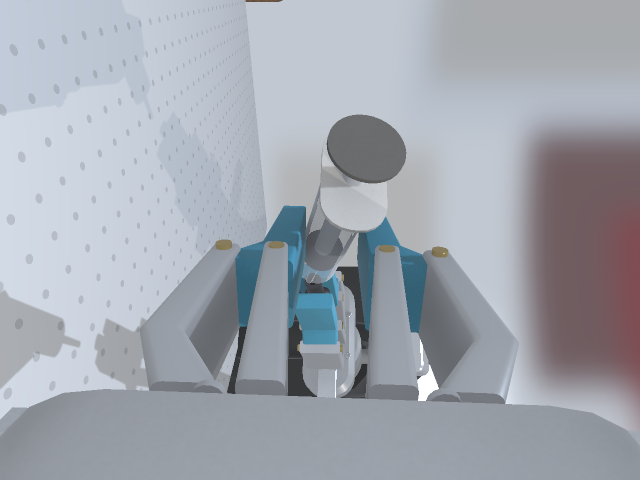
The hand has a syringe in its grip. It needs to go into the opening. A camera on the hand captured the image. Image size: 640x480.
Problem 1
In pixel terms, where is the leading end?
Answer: (309, 280)

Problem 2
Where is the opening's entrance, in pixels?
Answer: (312, 280)

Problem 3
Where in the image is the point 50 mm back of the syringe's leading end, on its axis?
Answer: (327, 238)

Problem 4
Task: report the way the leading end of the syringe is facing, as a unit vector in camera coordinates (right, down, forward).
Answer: [-0.19, 0.43, 0.88]

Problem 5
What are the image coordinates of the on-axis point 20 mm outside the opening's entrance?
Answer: (308, 266)

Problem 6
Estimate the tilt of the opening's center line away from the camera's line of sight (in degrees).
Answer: 23 degrees

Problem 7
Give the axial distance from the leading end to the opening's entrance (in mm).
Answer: 15.8 mm

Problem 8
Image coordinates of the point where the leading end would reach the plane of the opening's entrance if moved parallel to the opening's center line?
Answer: (312, 290)

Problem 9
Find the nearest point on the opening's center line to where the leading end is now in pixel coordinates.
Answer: (309, 269)

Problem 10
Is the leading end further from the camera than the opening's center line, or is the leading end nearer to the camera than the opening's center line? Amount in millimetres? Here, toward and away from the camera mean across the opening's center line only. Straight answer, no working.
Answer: nearer, 5.6 mm

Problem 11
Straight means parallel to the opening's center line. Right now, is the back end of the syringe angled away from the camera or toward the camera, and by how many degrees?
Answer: Toward the camera, 6 degrees

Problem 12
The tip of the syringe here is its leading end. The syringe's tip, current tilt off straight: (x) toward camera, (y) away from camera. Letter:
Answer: y

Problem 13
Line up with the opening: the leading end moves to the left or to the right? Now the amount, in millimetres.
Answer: right, 1.7 mm
